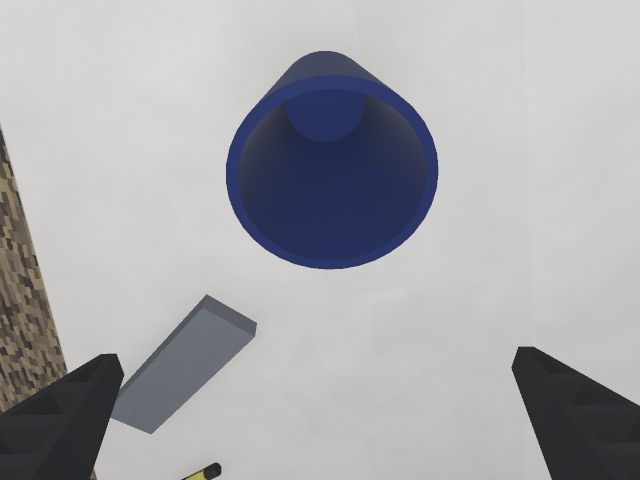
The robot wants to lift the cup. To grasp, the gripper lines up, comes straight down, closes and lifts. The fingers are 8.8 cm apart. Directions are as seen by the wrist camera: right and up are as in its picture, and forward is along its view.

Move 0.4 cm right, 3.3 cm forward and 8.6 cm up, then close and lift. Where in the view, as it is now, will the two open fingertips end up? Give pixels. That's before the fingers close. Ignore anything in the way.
(186, 44) and (479, 41)

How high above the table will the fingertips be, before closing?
6.3 cm

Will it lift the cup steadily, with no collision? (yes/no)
no

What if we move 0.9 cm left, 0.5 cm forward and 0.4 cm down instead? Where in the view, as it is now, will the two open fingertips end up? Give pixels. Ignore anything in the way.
(92, 374) and (466, 368)

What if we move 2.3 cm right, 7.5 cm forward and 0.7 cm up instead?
(266, 292) and (488, 289)

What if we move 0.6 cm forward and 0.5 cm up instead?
(131, 337) and (503, 330)

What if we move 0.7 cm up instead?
(120, 333) and (514, 326)

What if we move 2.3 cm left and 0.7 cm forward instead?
(37, 356) and (406, 349)
